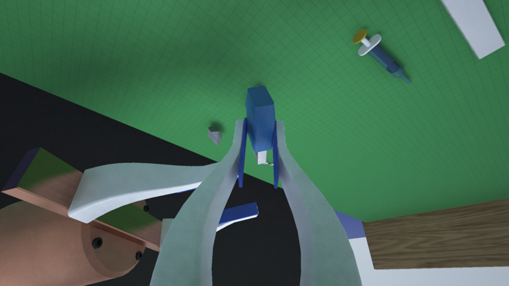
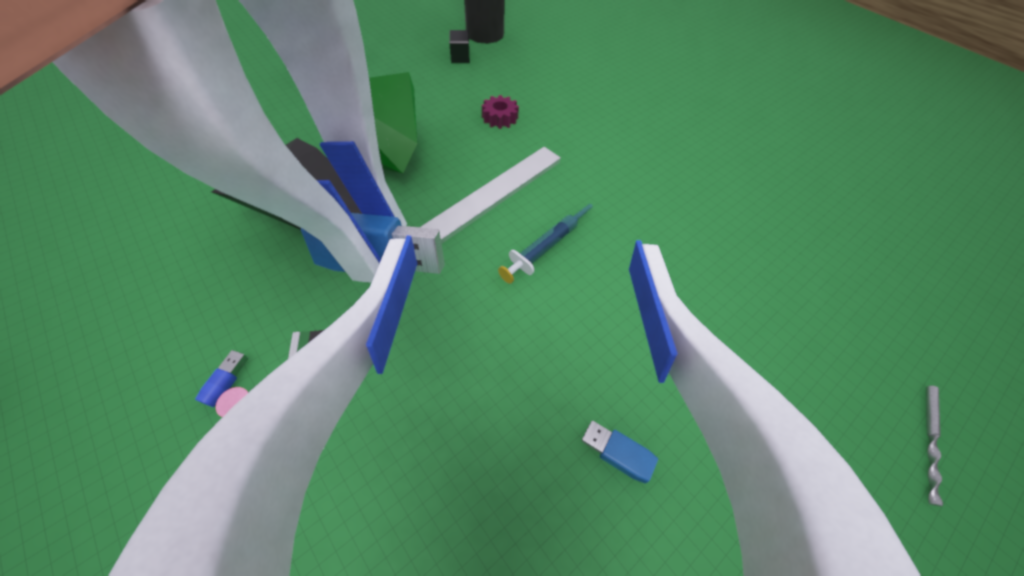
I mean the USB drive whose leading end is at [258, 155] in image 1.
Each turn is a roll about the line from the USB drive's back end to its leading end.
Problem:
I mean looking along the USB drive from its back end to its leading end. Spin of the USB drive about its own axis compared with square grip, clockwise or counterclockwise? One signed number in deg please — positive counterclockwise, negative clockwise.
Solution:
17

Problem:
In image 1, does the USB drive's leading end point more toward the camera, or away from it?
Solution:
away

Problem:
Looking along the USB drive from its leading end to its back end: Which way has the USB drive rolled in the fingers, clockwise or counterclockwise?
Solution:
clockwise
